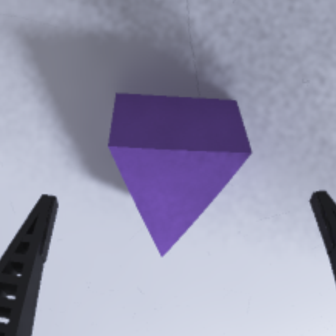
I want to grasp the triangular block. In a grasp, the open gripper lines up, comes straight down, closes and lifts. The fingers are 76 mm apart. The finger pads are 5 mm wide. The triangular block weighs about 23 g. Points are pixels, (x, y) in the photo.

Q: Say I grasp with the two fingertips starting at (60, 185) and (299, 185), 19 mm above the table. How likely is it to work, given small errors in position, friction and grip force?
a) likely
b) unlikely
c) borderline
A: a
